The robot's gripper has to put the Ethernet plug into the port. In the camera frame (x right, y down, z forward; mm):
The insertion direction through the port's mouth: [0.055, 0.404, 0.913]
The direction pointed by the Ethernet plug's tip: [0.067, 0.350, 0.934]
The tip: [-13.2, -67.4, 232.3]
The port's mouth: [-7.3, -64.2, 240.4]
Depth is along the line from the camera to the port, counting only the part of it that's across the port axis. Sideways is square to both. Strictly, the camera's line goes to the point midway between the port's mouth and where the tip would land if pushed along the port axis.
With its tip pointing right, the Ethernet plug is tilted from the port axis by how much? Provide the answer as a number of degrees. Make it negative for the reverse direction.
1.1

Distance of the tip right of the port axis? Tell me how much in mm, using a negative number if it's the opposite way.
-5.5

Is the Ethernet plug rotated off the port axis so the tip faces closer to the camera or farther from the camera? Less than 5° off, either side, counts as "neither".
neither
